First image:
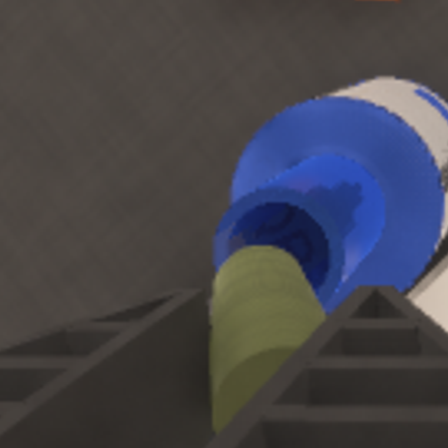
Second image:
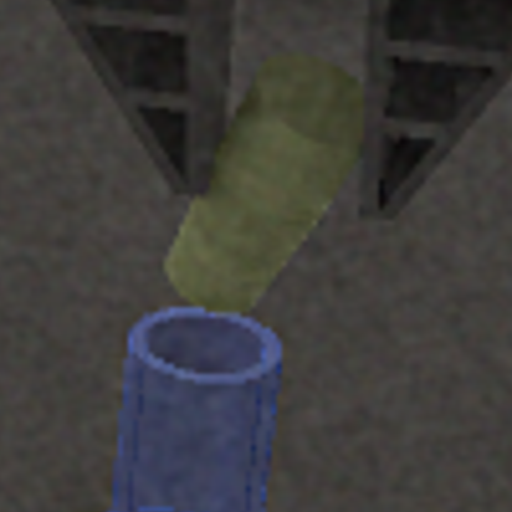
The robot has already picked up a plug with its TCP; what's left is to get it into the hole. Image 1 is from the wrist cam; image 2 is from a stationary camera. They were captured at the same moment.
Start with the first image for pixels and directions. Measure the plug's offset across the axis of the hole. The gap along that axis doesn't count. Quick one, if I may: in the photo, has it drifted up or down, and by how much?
Down, 2.0 mm
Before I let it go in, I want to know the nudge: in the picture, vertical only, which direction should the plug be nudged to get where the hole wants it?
Up
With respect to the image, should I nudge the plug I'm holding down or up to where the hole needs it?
up
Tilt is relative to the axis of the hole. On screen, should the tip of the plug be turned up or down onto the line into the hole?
down
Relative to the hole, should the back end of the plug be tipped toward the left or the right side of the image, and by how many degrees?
Toward the left side, 20 degrees
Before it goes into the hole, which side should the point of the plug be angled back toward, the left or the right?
It should be angled back toward the right.
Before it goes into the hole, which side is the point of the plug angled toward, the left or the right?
It's angled toward the left.
